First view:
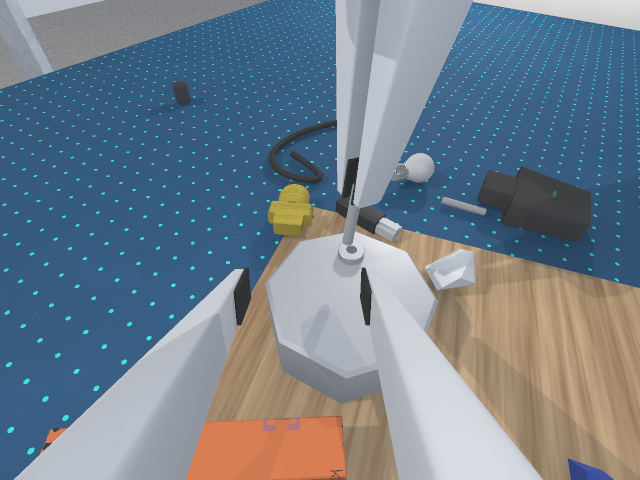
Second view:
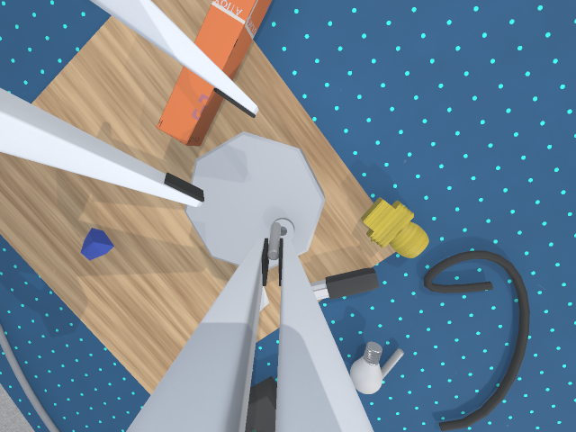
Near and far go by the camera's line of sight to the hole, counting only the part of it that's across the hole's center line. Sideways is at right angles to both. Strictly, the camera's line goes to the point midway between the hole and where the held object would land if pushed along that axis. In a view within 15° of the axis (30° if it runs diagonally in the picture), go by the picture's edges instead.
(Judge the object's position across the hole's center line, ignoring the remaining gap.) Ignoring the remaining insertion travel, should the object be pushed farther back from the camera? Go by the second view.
Yes.
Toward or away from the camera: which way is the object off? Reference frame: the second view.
Toward the camera
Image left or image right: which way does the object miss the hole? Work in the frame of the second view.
Image left
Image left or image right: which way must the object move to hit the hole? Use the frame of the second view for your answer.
Image right
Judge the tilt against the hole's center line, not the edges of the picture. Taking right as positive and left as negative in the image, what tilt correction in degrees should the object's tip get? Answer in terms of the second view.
9°
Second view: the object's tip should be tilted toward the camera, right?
no
